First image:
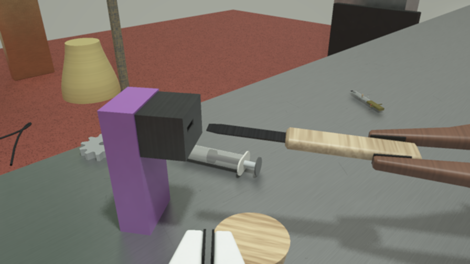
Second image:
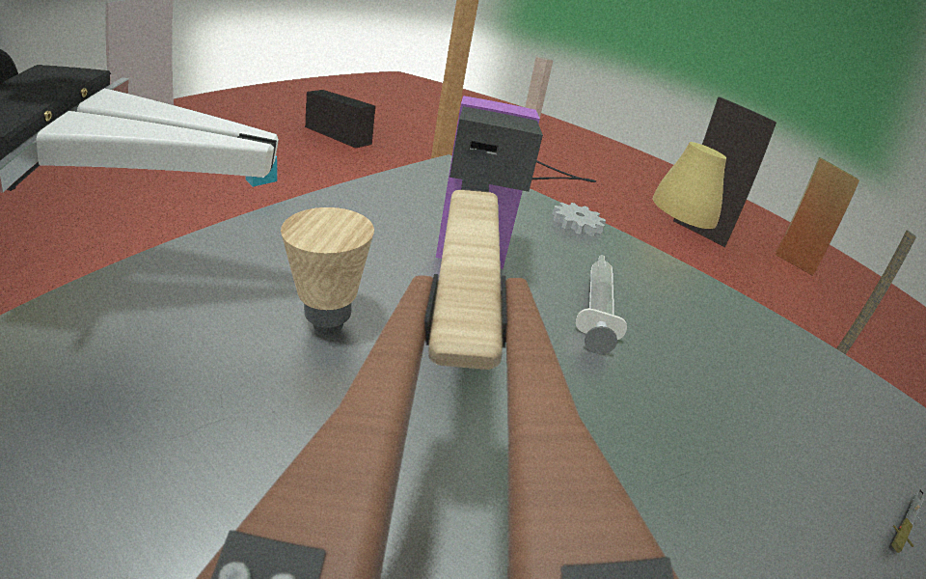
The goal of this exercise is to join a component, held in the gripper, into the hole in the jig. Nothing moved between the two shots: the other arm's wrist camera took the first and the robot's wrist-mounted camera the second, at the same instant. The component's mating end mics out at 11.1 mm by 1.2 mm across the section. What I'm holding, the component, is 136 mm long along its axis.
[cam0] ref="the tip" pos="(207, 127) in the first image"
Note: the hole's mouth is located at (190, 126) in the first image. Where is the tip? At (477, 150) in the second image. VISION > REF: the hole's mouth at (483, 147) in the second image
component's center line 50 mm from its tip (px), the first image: (281, 137)
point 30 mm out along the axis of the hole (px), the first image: (233, 129)
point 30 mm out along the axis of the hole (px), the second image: (482, 166)
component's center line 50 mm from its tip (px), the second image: (474, 195)
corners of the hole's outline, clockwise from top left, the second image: (471, 141), (497, 146), (496, 153), (470, 148)
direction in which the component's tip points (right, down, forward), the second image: [0.05, -0.62, 0.78]
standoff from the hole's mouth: 0.0131 m
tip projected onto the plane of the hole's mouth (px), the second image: (478, 142)
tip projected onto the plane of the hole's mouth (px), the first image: (188, 125)
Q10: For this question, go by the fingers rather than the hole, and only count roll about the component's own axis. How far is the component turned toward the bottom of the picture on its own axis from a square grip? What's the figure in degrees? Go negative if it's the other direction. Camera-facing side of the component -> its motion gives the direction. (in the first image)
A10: -5
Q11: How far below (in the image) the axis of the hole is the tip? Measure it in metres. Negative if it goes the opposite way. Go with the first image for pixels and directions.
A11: -0.0002
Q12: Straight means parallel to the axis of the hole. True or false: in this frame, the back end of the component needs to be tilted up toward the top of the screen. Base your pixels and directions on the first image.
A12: True
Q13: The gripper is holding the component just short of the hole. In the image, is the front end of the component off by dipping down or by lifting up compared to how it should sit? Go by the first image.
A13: up
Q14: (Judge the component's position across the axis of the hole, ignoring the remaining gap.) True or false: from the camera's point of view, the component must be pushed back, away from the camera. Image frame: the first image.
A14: True
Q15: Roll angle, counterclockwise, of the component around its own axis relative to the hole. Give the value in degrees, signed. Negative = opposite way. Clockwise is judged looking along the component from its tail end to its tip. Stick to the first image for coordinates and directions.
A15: +5
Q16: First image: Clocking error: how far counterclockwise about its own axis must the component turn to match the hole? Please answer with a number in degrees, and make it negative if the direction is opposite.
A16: -5
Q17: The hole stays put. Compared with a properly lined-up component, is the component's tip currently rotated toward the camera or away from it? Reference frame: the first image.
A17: The tip is rotated 3° toward the camera.
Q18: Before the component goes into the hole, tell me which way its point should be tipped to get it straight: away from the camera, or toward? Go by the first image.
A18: Away
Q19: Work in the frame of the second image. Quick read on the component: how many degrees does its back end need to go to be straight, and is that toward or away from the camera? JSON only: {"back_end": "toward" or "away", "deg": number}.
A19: {"back_end": "toward", "deg": 4}
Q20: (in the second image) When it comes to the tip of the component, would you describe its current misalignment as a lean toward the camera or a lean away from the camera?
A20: Toward
